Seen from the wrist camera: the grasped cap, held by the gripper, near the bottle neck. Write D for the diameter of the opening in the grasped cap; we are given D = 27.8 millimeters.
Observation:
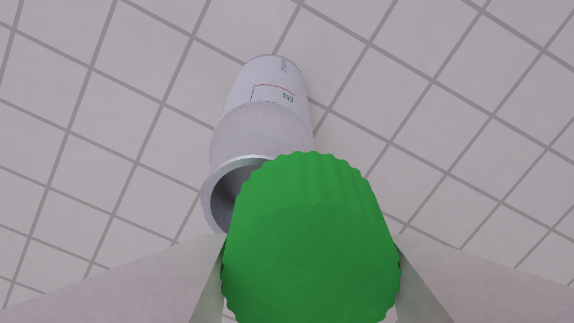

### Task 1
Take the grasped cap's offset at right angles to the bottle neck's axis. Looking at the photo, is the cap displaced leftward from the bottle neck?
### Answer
No

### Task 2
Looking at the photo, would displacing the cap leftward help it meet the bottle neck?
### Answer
Yes

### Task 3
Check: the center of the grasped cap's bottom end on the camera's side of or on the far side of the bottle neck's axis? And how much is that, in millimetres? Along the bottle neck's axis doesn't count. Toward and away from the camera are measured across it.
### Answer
0.9 mm to the camera's side
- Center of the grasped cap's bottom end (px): [305, 216]
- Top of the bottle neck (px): [255, 206]
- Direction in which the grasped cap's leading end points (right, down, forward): [0.00, -0.40, 0.92]
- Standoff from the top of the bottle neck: 5.7 mm
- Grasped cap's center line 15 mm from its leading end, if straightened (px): [308, 258]
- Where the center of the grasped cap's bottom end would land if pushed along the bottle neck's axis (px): [304, 203]
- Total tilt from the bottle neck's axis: 1.6°
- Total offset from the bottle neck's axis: 11.7 mm
